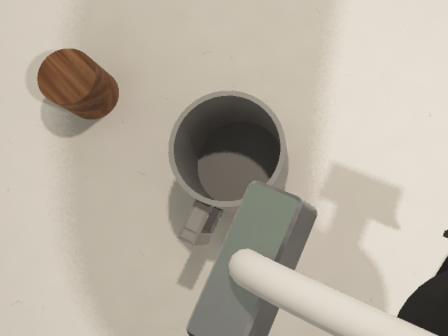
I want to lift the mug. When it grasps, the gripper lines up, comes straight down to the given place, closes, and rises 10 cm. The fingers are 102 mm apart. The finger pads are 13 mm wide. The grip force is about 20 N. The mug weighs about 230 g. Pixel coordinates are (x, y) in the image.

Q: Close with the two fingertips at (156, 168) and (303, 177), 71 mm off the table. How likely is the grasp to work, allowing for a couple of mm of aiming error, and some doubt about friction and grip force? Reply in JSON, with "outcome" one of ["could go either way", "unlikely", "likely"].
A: {"outcome": "likely"}
